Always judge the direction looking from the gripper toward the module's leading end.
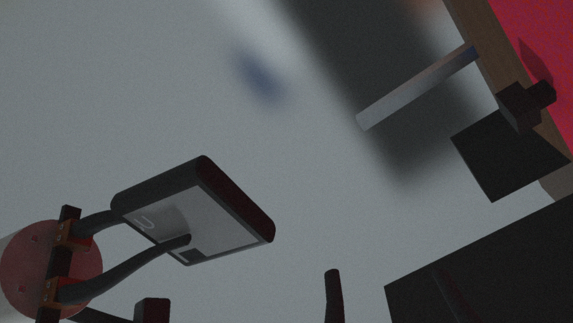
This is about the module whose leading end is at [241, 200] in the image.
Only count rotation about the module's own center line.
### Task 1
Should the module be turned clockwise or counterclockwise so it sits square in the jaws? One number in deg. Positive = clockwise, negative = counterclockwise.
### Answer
19

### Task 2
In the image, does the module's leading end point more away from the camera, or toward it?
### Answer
Toward

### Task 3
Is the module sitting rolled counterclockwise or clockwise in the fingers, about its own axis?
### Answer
Counterclockwise
